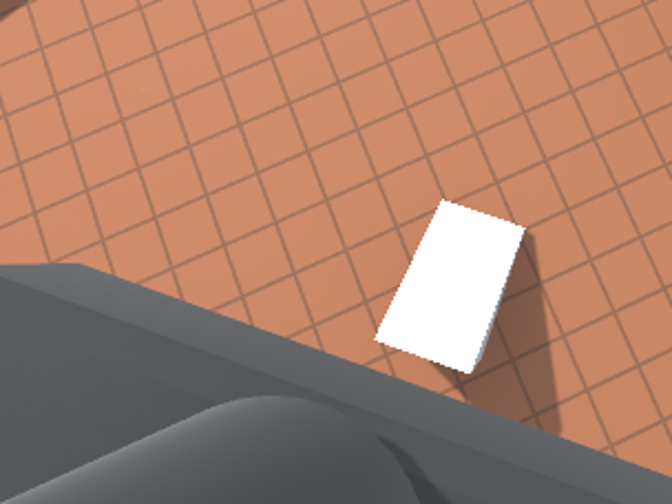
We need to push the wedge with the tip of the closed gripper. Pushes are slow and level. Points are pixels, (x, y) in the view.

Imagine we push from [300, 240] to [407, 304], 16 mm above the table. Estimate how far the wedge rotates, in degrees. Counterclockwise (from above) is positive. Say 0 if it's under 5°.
14
